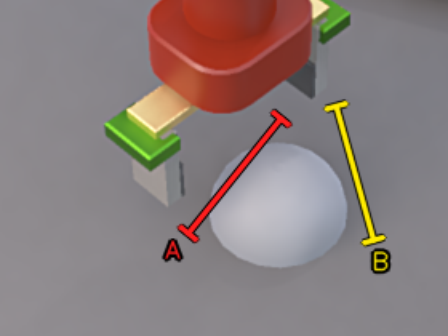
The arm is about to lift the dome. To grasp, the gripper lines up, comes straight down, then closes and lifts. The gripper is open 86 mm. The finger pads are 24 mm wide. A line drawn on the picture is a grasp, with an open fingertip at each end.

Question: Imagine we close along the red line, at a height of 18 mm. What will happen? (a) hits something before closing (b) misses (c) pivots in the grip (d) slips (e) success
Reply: d
